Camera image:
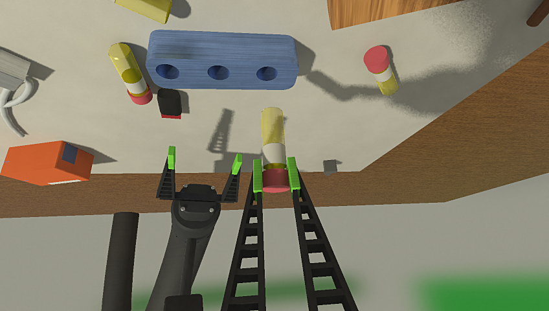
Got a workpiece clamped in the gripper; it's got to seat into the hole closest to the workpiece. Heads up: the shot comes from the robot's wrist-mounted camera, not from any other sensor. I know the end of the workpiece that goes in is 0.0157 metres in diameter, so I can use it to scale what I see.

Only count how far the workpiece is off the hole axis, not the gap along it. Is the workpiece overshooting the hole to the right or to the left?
right
